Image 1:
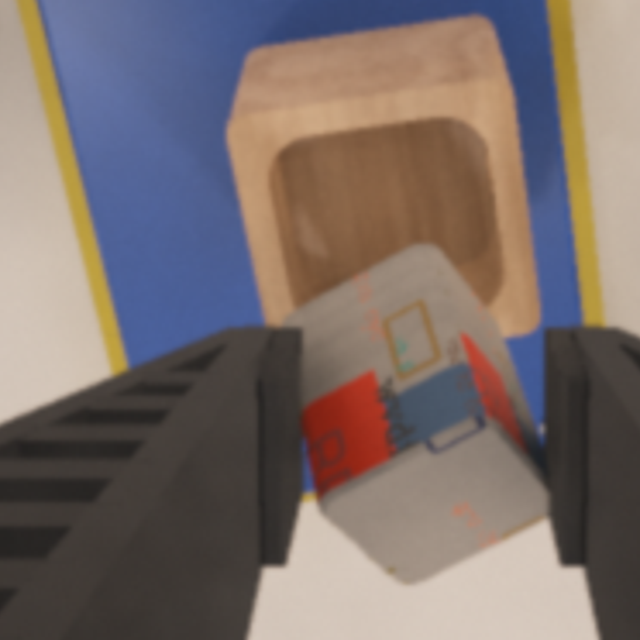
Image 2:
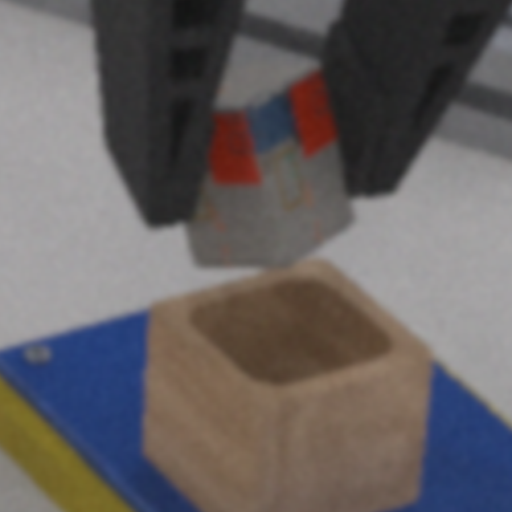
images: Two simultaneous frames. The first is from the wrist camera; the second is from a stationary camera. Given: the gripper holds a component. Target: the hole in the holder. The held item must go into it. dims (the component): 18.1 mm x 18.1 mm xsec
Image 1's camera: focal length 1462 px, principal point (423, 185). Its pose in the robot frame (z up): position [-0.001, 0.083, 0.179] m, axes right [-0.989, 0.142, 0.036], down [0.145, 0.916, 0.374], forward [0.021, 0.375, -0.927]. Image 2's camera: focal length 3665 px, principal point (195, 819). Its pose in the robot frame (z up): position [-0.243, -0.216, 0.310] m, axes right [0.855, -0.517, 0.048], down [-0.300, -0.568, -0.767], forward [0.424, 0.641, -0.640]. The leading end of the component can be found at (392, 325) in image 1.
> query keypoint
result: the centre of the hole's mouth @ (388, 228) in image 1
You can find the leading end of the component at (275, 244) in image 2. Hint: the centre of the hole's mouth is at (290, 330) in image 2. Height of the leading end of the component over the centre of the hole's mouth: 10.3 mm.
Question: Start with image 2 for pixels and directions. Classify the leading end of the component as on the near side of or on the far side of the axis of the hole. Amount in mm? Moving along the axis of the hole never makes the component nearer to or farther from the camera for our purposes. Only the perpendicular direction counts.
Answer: 5.6 mm to the far side

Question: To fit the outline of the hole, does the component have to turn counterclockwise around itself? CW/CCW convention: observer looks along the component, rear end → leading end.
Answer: No

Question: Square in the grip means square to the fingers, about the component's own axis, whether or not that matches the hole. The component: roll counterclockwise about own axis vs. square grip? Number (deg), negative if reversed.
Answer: 28

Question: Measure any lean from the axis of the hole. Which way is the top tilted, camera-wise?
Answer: Away from the camera.

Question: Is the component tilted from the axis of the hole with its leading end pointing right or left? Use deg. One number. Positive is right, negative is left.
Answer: 18

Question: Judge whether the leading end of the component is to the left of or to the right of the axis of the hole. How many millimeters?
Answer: 3.0 mm left

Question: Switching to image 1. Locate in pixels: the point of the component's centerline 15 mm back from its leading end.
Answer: (424, 437)

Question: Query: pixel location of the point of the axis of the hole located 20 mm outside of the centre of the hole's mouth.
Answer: (391, 313)

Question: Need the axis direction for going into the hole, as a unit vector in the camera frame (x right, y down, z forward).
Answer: [-0.04, -0.37, 0.93]

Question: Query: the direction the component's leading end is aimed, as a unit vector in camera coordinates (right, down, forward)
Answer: [-0.22, -0.64, 0.74]

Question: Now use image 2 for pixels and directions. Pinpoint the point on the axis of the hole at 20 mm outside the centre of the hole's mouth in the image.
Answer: (300, 206)

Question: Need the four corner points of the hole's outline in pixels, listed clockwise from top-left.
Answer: (175, 310), (316, 271), (407, 350), (263, 392)

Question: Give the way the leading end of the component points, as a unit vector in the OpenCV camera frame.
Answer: [0.25, 0.86, 0.44]

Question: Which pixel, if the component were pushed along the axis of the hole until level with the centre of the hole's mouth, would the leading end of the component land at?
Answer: (271, 307)

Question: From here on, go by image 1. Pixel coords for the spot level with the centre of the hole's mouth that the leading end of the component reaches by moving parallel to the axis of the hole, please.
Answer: (390, 282)

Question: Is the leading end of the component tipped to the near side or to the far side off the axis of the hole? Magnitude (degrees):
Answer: 19 degrees to the near side

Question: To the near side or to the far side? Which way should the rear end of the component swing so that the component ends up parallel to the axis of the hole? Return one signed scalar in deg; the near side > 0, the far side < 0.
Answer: 19
